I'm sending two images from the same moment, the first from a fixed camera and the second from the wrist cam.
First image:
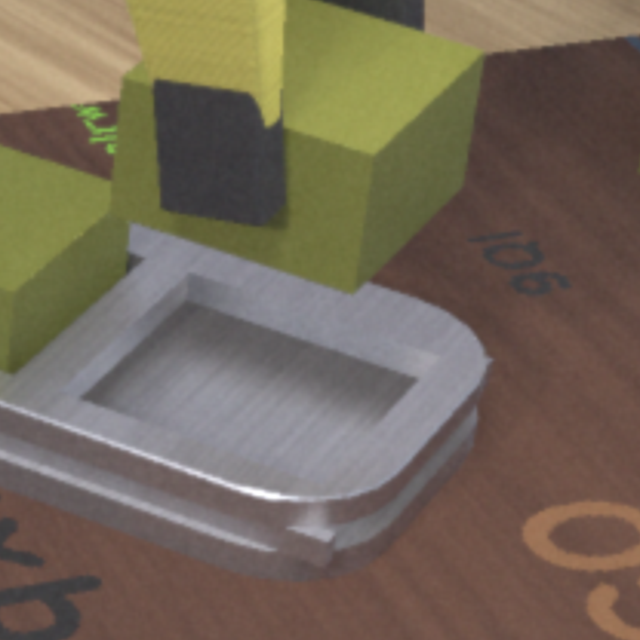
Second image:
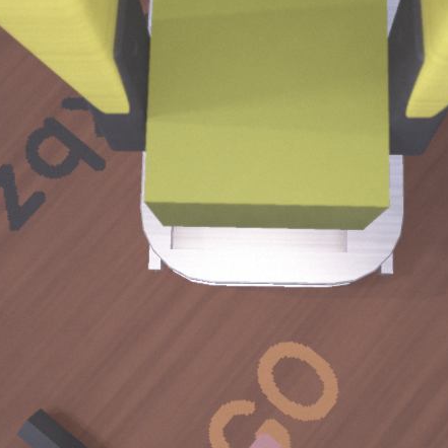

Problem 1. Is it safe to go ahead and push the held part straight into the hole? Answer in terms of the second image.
Not yet. Shift the held part 2.0 mm farther from the camera. Then guide it straight in.
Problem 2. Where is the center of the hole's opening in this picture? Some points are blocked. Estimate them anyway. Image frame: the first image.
(252, 373)
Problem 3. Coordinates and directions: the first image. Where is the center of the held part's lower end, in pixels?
(288, 200)
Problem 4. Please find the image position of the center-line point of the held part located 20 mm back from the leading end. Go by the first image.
(303, 81)
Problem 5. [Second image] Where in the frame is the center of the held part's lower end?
(264, 132)
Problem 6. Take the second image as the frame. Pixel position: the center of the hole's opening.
(260, 164)
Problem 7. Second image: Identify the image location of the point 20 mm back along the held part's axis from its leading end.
(268, 93)
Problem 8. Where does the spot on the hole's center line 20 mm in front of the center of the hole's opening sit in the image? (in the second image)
(262, 140)
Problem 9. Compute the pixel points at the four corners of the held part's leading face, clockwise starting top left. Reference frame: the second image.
(170, 37), (361, 42), (362, 230), (163, 226)
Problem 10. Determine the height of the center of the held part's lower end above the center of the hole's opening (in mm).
31.5 mm
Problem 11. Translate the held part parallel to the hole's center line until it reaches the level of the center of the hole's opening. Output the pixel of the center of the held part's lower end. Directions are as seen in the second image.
(260, 172)
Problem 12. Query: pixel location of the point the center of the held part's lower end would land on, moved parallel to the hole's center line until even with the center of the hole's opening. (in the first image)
(264, 377)
